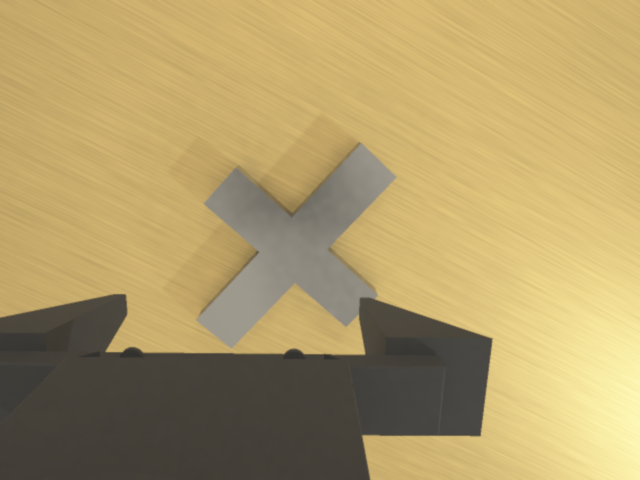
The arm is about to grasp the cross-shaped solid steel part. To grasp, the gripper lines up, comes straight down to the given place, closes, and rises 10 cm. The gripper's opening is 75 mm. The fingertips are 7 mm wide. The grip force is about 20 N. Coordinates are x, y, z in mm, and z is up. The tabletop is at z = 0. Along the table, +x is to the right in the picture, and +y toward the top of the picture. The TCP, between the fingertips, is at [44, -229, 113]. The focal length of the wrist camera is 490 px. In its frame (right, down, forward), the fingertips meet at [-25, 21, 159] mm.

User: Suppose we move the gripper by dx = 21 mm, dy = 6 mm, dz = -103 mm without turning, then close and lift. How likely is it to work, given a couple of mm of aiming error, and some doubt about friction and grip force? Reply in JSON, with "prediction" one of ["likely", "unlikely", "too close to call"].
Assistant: {"prediction": "unlikely"}

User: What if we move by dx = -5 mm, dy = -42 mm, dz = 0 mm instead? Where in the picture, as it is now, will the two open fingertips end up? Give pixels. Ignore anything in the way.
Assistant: [122, 418] and [341, 420]

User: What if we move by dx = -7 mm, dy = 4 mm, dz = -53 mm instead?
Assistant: [154, 249] and [330, 252]

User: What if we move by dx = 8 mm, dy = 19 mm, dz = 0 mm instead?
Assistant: [147, 246] and [385, 250]

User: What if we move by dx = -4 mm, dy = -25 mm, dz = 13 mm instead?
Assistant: [107, 394] and [349, 396]
